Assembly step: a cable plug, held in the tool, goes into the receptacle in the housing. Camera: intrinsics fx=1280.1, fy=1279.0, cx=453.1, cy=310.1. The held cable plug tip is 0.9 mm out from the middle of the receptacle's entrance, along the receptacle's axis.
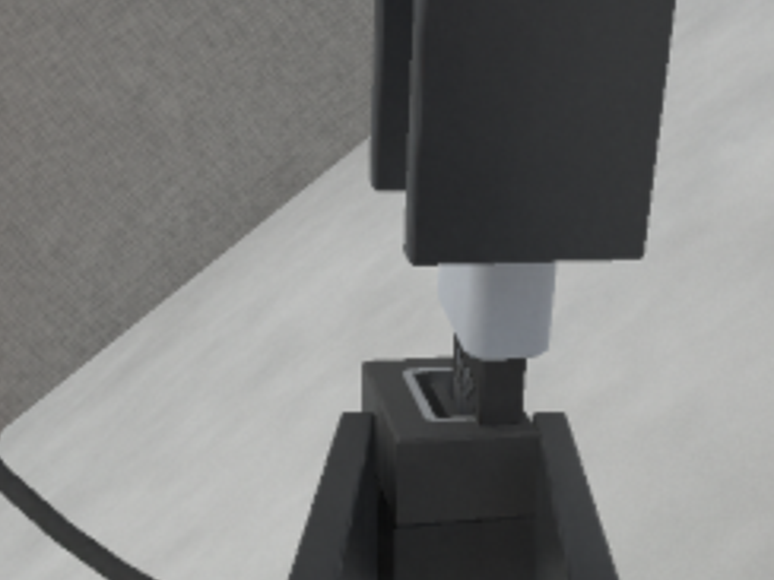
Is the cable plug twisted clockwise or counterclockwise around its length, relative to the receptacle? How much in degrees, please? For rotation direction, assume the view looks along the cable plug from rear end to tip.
0°

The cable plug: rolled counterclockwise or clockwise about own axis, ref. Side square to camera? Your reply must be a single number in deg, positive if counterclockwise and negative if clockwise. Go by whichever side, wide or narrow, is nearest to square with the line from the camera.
15

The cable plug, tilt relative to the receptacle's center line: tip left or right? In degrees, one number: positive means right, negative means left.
-2

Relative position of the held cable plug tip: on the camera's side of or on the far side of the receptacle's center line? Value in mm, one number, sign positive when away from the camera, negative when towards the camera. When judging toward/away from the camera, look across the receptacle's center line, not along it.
-3

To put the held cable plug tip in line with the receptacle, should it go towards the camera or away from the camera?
away

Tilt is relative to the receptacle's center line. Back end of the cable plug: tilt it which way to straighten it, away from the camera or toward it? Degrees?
Away from the camera, 6°
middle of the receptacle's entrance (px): (445, 393)
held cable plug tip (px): (485, 396)
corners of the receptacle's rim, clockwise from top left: (411, 372), (454, 370), (483, 416), (435, 419)
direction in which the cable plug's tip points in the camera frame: [-0.06, 0.91, 0.40]
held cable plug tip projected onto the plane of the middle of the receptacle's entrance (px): (485, 403)
